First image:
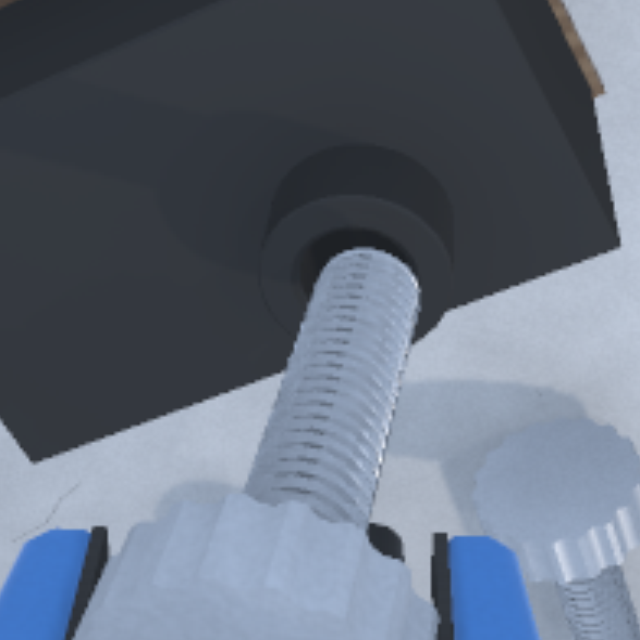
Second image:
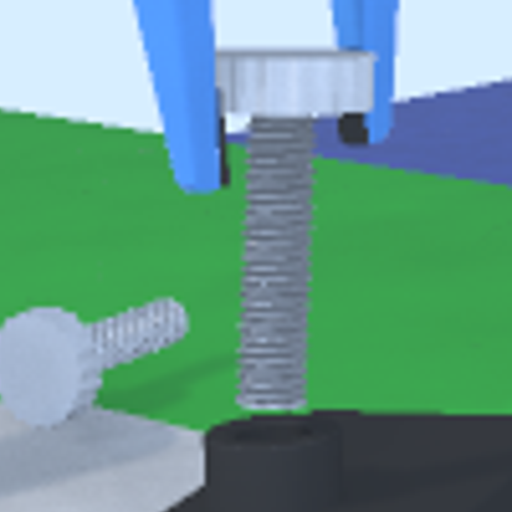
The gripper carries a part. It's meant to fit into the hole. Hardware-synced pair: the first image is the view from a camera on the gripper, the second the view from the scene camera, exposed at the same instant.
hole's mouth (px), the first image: [354, 280]
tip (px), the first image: [369, 290]
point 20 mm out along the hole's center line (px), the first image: [341, 392]
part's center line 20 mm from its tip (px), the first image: [336, 405]
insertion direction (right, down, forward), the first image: [0.07, -0.41, 0.91]
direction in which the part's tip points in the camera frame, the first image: [0.18, -0.40, 0.90]
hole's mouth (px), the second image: [271, 430]
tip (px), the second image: [271, 404]
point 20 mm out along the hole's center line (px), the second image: [266, 312]
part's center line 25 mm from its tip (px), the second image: [276, 252]
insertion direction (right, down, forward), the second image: [0.10, 0.93, 0.35]
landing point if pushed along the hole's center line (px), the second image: [272, 434]
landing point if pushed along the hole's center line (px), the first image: [372, 263]
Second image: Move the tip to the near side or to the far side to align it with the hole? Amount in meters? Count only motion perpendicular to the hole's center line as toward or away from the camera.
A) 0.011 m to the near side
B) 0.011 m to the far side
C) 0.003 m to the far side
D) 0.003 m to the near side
C
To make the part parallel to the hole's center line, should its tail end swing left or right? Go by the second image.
left
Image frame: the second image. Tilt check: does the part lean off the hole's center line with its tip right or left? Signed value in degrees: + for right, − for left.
-5
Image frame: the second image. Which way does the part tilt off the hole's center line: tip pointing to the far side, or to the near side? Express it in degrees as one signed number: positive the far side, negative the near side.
-4
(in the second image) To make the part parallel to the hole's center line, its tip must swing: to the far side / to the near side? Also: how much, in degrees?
far side, 4 deg
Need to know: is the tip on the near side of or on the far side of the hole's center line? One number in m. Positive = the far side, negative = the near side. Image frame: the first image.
-0.003
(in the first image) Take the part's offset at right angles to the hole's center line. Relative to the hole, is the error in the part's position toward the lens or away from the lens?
Toward the lens
